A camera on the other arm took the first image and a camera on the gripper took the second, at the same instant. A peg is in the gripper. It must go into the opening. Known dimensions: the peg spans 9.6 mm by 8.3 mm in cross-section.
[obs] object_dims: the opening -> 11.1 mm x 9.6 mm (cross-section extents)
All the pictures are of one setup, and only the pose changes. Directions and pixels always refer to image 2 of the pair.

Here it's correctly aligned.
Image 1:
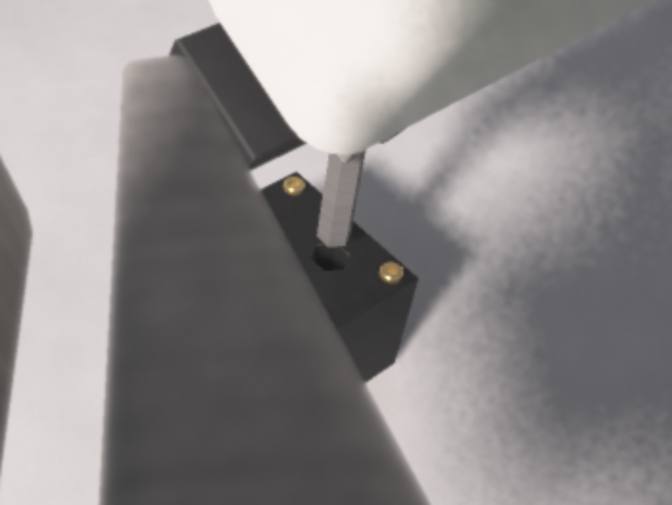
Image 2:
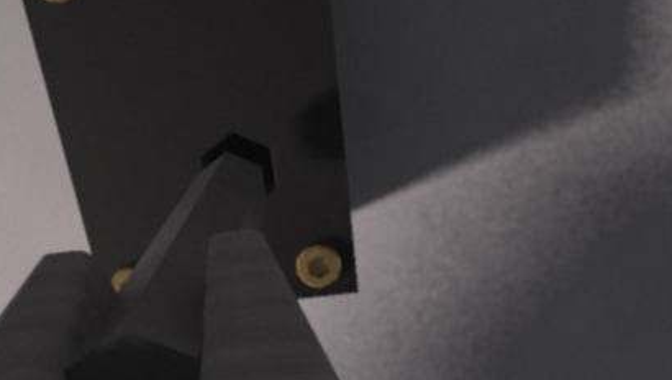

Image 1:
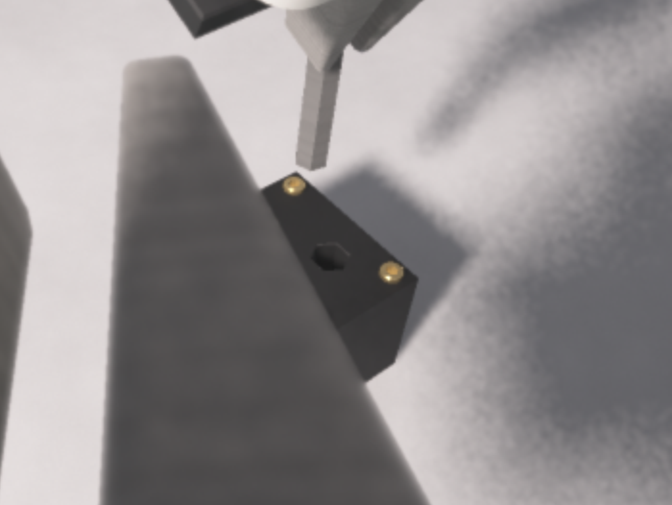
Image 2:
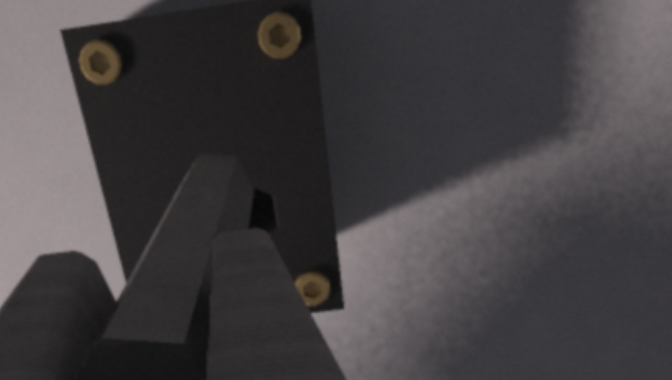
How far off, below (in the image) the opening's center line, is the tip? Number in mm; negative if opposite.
-12.3
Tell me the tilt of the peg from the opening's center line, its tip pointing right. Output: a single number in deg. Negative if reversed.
-1
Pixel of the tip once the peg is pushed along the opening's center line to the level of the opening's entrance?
[234, 143]

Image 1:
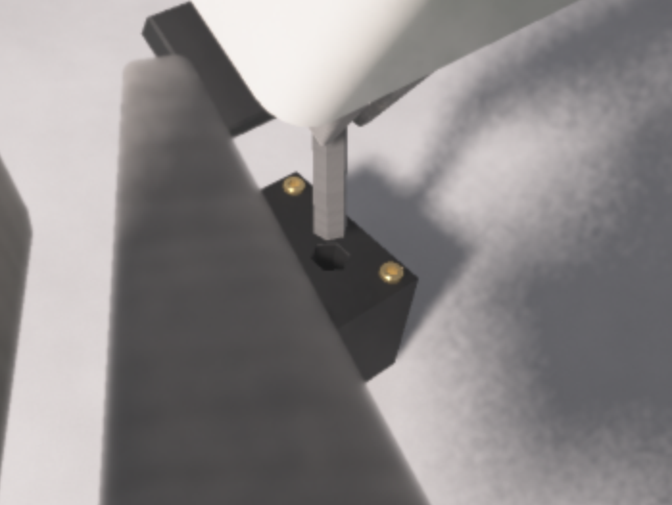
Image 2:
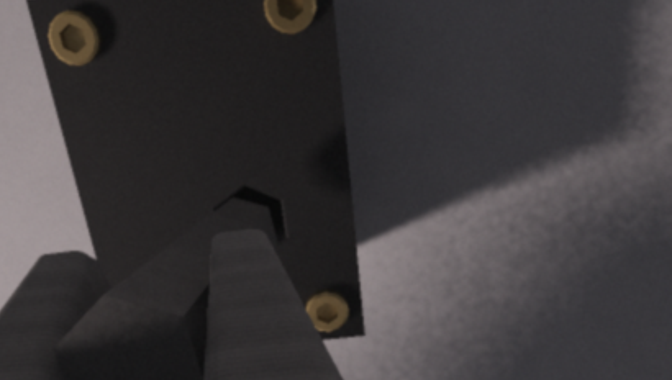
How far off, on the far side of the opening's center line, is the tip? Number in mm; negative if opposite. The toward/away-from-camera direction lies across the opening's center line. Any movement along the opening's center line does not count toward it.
-1.6
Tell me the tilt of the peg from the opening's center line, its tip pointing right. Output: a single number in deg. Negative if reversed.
4
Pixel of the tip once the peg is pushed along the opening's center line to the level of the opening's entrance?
[249, 211]

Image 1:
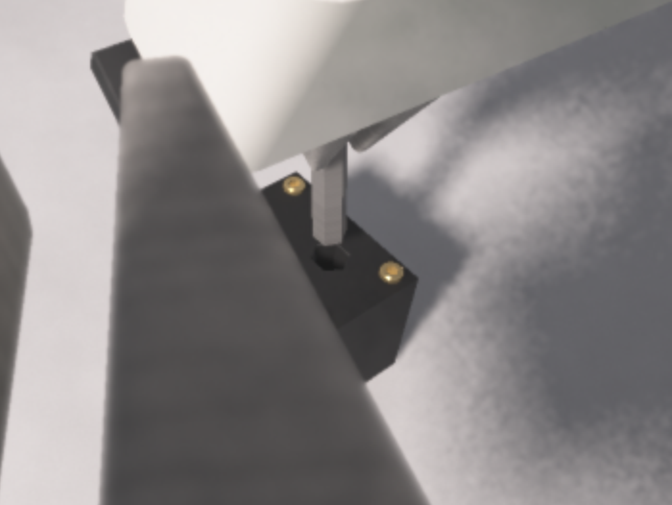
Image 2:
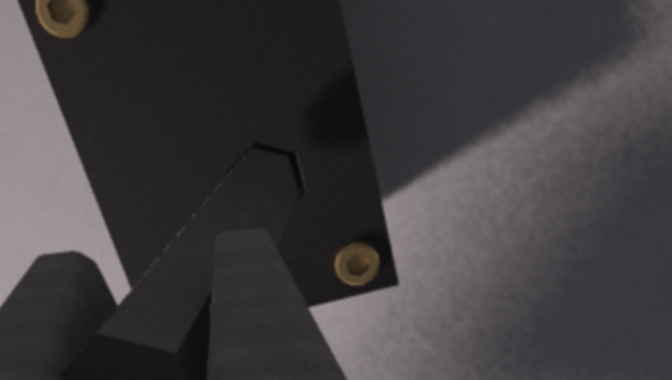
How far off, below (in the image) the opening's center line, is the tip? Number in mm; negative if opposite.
-1.7
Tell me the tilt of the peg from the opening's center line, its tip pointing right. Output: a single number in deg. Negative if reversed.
8
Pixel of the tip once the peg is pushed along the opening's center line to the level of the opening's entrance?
[264, 169]
